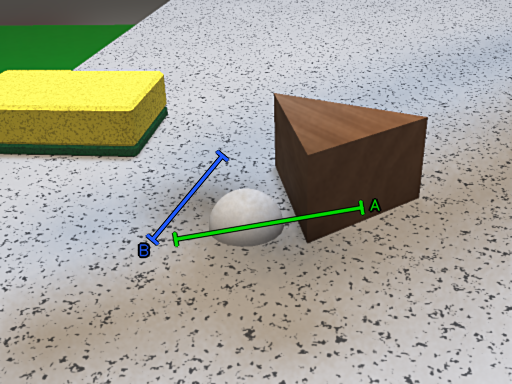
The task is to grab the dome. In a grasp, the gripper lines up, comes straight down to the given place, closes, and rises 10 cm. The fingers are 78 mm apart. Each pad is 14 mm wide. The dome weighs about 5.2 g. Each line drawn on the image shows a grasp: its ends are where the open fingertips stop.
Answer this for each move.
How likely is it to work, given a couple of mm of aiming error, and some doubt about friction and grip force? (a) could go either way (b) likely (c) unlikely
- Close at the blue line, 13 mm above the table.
c
